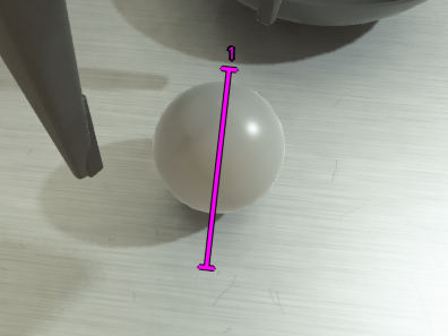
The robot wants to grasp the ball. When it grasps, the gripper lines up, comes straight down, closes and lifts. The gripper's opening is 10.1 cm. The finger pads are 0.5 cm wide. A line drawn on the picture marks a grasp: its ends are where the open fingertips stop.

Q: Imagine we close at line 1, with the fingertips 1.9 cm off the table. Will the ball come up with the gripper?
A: Yes
